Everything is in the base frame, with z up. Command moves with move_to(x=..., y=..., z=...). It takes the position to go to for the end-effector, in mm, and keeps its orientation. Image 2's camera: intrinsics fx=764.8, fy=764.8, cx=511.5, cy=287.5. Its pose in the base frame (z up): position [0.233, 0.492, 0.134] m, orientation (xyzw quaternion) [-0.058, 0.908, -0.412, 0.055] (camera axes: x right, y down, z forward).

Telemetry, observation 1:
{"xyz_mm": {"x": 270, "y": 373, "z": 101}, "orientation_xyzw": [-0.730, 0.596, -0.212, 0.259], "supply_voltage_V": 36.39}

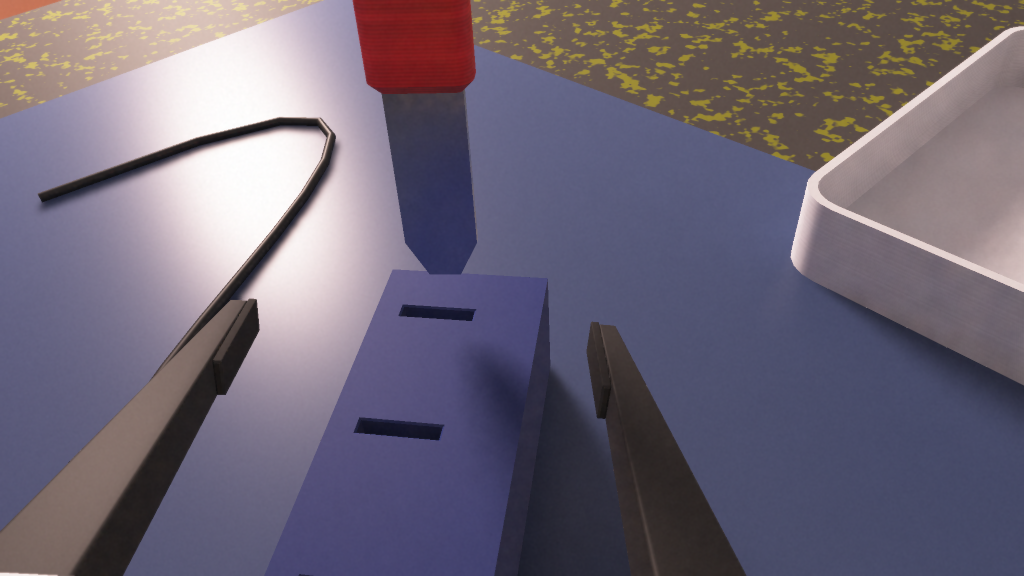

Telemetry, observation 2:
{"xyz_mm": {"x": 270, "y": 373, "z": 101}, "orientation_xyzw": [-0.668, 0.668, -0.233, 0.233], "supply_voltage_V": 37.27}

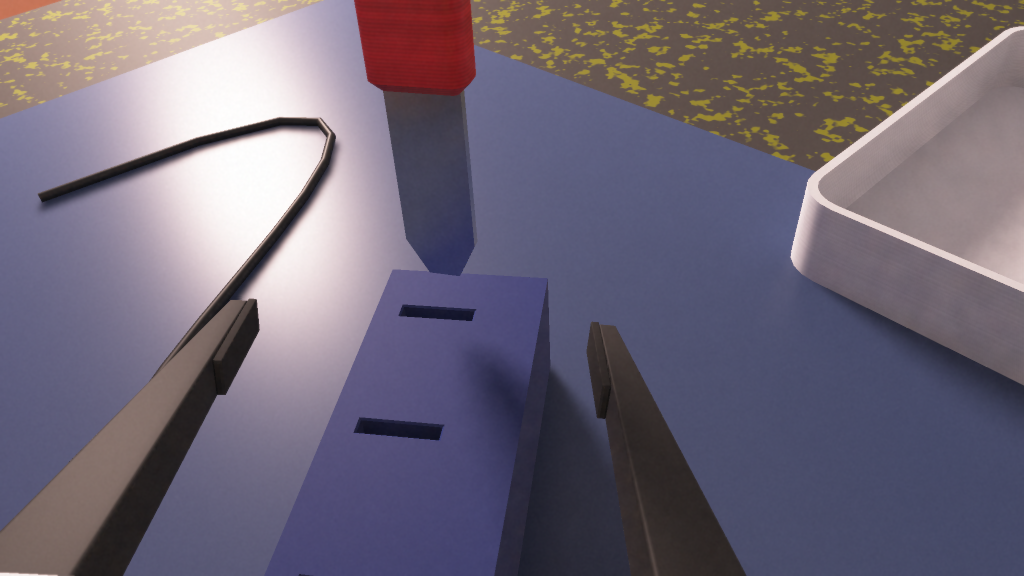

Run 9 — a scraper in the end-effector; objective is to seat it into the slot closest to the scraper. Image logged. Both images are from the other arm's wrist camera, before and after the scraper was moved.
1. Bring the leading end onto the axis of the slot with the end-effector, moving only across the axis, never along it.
move_to(x=272, y=376, z=101)
